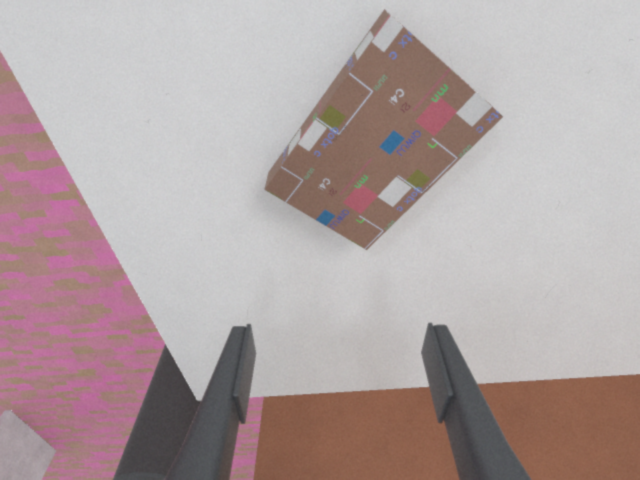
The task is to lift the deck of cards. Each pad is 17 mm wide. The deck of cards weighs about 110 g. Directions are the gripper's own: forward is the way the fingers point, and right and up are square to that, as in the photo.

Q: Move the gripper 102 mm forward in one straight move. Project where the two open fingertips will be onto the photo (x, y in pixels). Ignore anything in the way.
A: (278, 194) and (386, 193)

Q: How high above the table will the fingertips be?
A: 3 mm

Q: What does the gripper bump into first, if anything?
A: The deck of cards

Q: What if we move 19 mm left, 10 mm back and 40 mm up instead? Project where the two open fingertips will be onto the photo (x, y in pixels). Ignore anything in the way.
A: (167, 276) and (386, 275)

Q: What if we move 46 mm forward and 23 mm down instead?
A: (271, 292) and (397, 291)

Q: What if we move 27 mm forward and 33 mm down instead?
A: (269, 337) and (401, 336)

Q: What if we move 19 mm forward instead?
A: (260, 300) and (414, 299)

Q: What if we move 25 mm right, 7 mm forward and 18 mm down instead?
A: (322, 353) and (475, 353)

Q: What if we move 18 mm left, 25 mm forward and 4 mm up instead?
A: (216, 282) and (367, 281)

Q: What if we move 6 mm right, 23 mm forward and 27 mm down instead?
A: (280, 334) and (416, 333)
